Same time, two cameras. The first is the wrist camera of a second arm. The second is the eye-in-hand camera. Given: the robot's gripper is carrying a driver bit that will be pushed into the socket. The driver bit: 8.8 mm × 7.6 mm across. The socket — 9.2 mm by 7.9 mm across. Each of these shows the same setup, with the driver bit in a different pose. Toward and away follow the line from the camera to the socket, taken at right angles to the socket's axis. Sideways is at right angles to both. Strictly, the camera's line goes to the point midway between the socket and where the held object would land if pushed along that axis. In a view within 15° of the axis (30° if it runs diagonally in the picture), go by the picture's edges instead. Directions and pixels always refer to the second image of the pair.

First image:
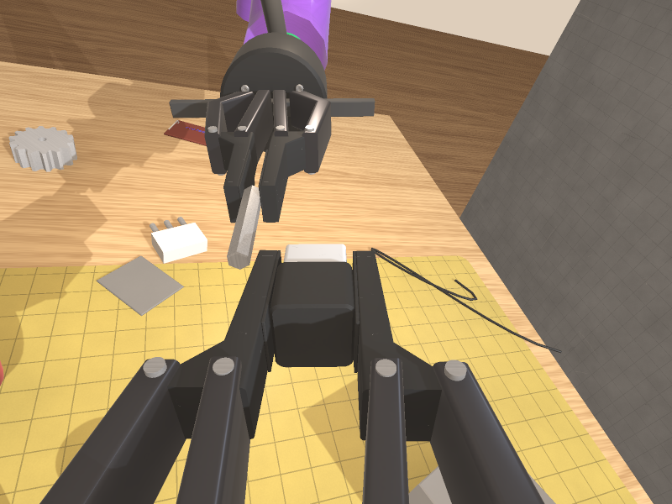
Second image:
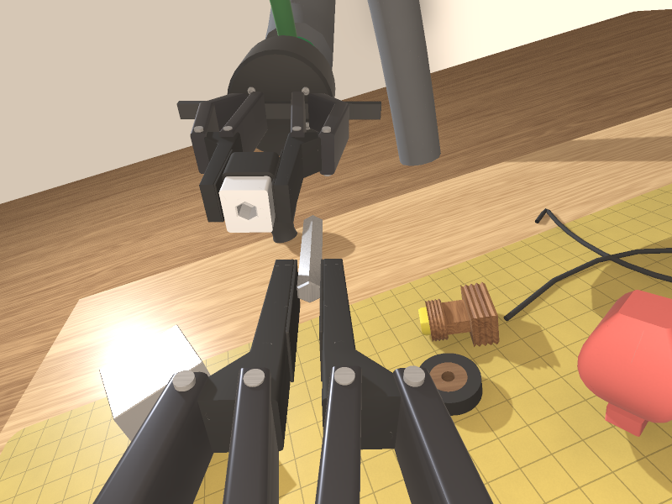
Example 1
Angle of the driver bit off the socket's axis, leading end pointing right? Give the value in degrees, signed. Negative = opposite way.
1

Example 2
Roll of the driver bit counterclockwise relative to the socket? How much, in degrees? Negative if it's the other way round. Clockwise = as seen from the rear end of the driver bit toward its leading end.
0

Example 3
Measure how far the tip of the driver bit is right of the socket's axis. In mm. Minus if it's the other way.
28.1
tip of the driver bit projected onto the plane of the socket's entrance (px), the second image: (314, 214)
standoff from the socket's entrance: 7.2 mm

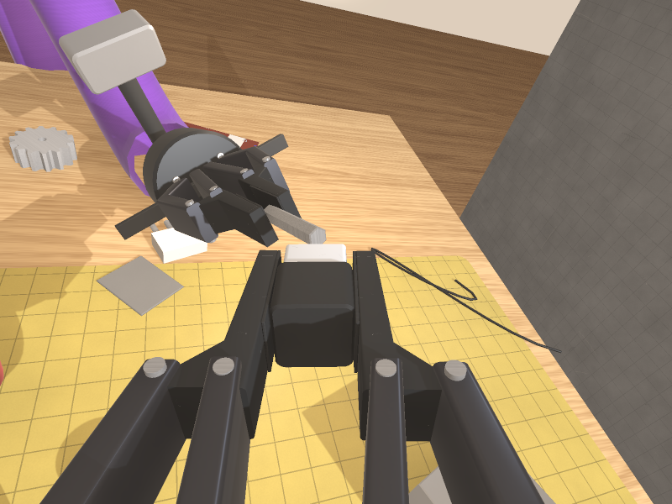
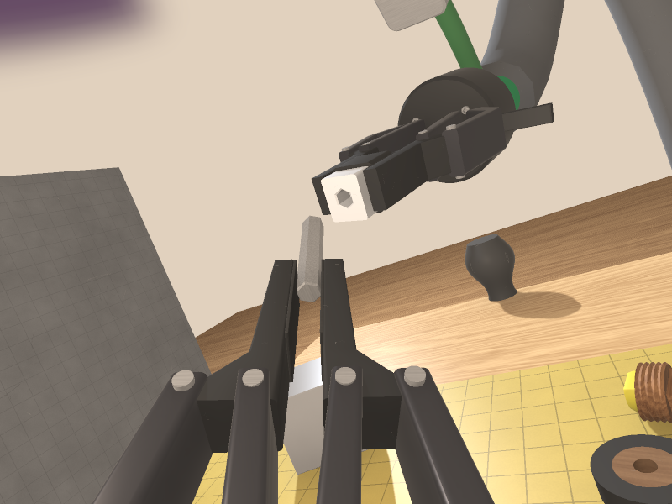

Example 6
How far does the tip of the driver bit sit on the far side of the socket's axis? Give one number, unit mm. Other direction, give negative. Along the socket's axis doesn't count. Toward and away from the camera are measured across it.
0.6

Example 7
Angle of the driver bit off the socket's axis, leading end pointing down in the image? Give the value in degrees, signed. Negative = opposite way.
-22

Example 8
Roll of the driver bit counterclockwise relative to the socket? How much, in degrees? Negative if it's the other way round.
-2

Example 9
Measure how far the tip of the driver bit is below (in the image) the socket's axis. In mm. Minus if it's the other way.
1.5
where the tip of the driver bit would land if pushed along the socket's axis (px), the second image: (344, 202)
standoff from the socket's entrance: 24.3 mm
